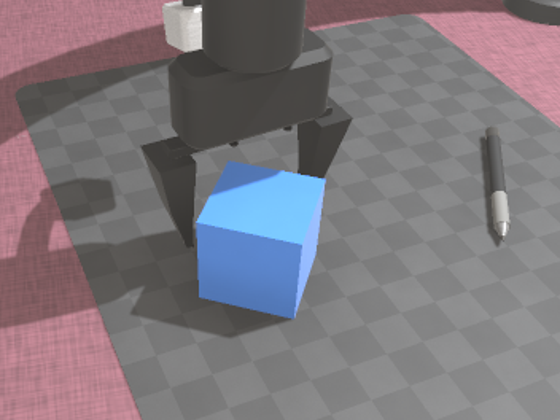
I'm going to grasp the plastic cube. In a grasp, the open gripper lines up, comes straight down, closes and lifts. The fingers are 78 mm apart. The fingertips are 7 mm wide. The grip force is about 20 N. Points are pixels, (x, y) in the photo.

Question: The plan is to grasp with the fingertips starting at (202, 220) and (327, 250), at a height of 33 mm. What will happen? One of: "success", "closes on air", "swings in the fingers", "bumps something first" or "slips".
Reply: success
